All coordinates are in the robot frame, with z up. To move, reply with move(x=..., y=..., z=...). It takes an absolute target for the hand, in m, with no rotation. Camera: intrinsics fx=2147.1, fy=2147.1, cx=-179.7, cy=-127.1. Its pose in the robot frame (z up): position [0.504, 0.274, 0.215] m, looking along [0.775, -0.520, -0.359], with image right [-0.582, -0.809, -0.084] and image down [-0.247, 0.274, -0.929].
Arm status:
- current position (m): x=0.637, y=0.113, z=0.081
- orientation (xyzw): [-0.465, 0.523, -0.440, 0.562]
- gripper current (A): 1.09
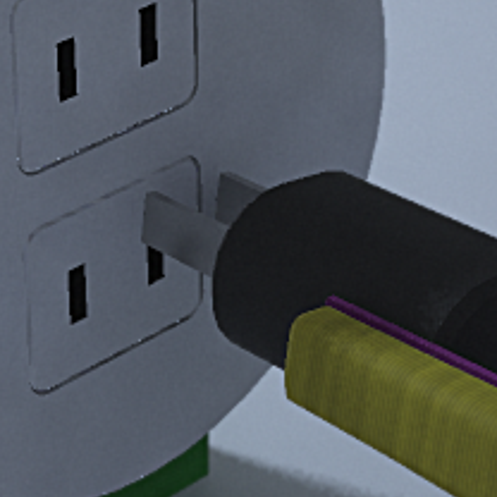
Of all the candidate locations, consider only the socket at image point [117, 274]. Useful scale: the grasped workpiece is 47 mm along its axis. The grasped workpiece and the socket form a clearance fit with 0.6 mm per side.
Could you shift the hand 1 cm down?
move(x=0.637, y=0.113, z=0.071)

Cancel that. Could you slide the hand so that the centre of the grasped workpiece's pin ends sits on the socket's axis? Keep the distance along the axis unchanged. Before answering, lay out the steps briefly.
Now at x=0.637, y=0.113, z=0.081
Move by x=0.000, y=0.011, z=-0.005
x: 0.637 + 0.000 = 0.637
y: 0.113 + 0.011 = 0.124
z: 0.081 - 0.005 = 0.076
Final answer: move(x=0.637, y=0.124, z=0.076)
